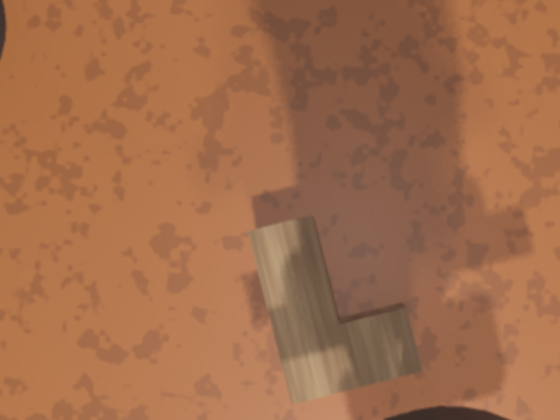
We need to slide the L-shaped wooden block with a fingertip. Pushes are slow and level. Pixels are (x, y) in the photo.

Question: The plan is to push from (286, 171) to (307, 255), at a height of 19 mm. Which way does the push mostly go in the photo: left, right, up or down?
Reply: down

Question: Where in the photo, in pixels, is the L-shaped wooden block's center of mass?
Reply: (324, 317)

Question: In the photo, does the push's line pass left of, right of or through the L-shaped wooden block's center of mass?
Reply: Through it

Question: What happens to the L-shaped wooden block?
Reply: It slides along with almost no turn.
